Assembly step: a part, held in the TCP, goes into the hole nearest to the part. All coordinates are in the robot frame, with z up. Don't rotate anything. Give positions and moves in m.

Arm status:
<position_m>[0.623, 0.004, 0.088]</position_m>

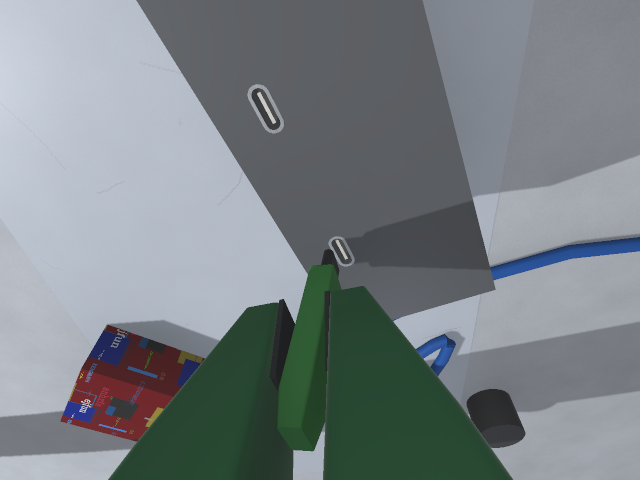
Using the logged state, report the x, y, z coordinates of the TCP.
[0.623, 0.004, 0.088]

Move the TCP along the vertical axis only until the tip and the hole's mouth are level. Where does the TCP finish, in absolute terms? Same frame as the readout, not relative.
[0.623, 0.004, 0.085]
